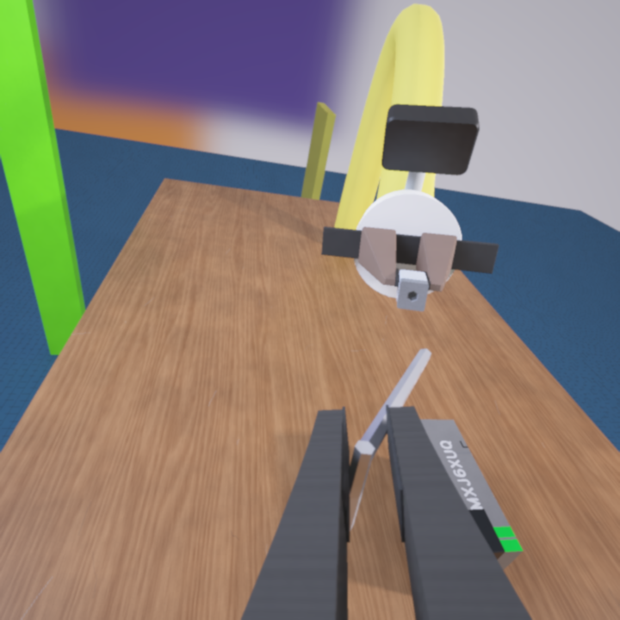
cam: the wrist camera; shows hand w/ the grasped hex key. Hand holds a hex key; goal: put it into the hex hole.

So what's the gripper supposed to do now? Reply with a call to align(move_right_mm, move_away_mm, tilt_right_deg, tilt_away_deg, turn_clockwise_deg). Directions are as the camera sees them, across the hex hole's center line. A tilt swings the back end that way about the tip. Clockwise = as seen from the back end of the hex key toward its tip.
align(-0.8, 3.3, 16, 6, -5)
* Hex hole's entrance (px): (412, 296)
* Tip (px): (425, 353)
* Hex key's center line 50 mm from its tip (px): (371, 441)
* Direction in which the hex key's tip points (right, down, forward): [0.47, -0.27, 0.84]
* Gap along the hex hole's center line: 70 mm
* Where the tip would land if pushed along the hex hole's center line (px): (413, 289)
